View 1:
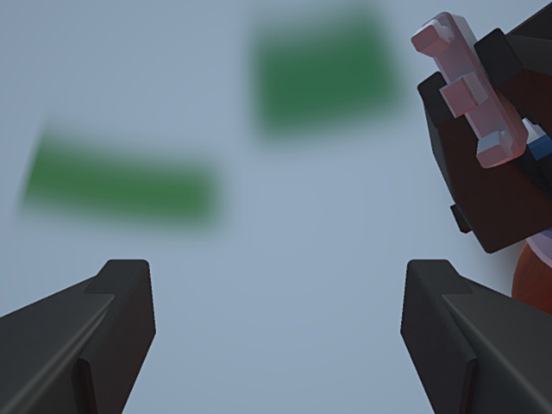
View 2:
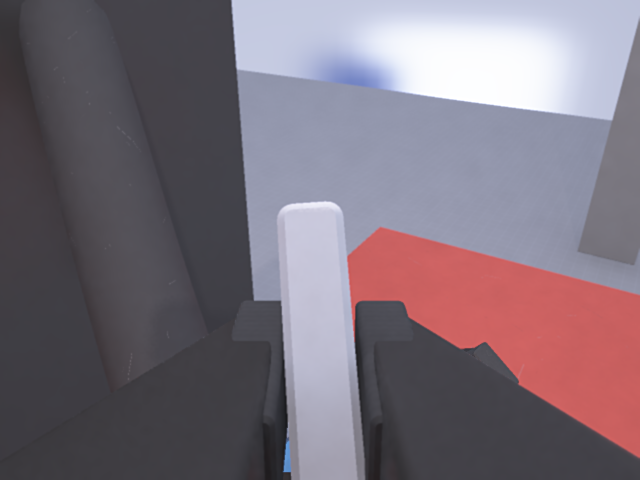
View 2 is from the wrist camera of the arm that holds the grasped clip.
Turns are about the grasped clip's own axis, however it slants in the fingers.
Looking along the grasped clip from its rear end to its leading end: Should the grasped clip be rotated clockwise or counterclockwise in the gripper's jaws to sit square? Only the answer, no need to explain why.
Clockwise
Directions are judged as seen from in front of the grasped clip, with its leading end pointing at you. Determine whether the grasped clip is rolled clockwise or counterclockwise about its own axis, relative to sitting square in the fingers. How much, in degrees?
Clockwise, 4.2°
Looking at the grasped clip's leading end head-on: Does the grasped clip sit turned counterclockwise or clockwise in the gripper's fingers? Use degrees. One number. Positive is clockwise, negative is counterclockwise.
4.2
